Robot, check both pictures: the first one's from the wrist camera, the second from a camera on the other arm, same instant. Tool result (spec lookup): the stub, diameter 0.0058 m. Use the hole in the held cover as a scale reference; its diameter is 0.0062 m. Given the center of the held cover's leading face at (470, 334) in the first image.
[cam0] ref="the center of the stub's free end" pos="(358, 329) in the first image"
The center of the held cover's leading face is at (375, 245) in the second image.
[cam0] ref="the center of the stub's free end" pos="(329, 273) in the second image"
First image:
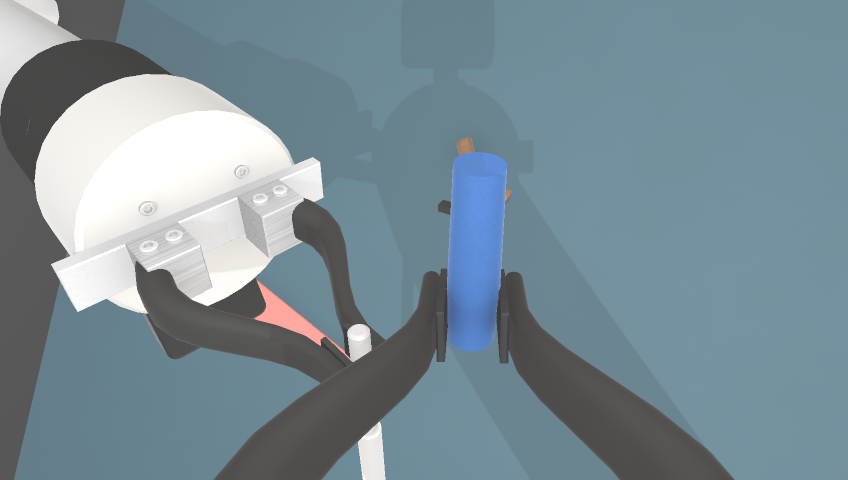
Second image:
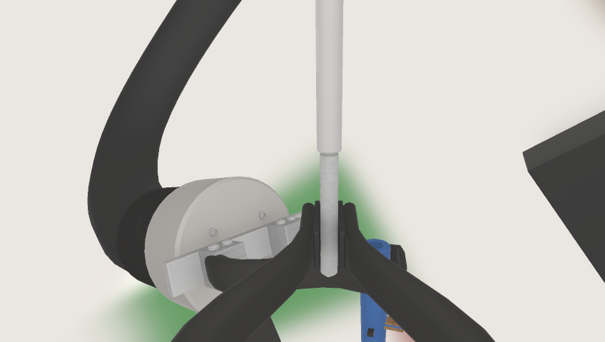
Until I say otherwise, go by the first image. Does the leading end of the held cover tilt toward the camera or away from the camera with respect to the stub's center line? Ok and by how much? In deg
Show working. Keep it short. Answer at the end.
Leading end at (470, 334)
30 mm back along its center line: (475, 237)
If it were straight, that would be at (478, 240)
The difference has a component of 3.5 px away from the camera
At about 2.91 px/mm, that's 3.5 / 2.91 = 1.2 mm
Its back end leans asin(1.2 / 30) = 2° that way, so its leading end points toward the camera
Answer: toward, 2°
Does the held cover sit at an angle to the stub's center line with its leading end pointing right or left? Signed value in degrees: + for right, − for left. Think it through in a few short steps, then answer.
Leading end at (470, 334)
30 mm back along its center line: (475, 237)
If it were straight, that would be at (478, 240)
The difference has a component of 2.3 px left
At about 4.63 px/mm, that's 2.3 / 4.63 = 0.5 mm
Its back end leans asin(0.5 / 30) = 1° that way, so its leading end points right
Answer: 1
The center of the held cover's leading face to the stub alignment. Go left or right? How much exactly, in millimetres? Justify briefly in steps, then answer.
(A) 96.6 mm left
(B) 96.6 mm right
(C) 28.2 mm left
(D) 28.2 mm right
Leading end at (470, 334), stub at (358, 329)
Gap along the axis ≈ 1.2 mm
Pushed straight on, it lands at (470, 338)
Its miss has a component of 111.8 px right
Scale that way ≈ 3.96 px/mm
Offset = 111.8 / 3.96 = 28.2 mm
Answer: C
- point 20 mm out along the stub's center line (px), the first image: (352, 271)
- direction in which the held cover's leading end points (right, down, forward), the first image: [0.01, 0.81, 0.59]
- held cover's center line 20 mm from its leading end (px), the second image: (374, 289)
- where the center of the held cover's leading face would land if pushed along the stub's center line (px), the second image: (375, 242)
